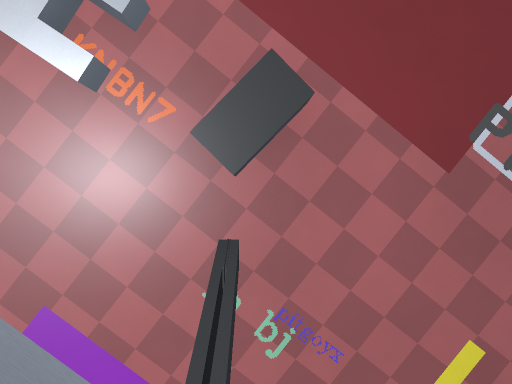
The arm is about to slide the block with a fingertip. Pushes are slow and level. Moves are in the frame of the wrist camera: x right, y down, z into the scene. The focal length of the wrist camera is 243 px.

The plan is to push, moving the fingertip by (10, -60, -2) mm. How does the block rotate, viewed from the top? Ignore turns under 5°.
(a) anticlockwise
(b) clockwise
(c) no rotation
b
